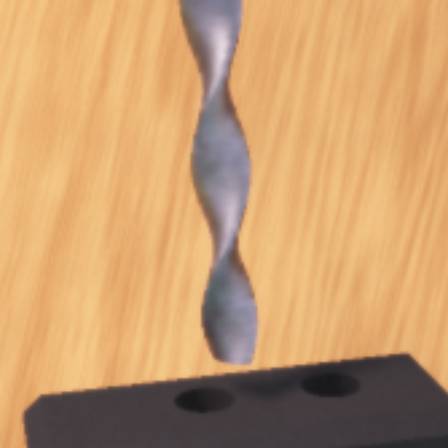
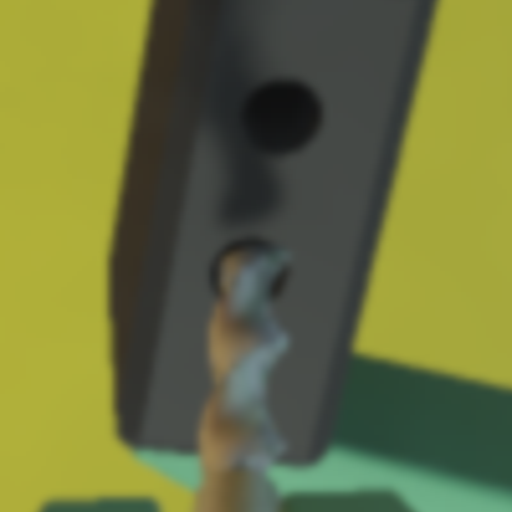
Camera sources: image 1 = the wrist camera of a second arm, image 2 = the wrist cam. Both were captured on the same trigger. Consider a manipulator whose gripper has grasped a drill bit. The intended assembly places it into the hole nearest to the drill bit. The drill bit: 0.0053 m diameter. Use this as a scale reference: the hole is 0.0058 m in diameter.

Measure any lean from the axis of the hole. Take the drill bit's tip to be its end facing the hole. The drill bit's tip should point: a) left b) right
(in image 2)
a
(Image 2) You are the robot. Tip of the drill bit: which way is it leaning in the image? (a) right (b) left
a
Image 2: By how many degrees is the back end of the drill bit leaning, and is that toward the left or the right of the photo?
6°, toward the left.
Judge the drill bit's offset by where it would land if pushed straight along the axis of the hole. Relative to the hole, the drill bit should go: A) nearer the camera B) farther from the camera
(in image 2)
B
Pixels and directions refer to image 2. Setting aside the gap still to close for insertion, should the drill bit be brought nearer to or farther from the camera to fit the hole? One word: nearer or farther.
farther
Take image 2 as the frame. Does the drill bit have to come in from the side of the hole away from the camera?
No
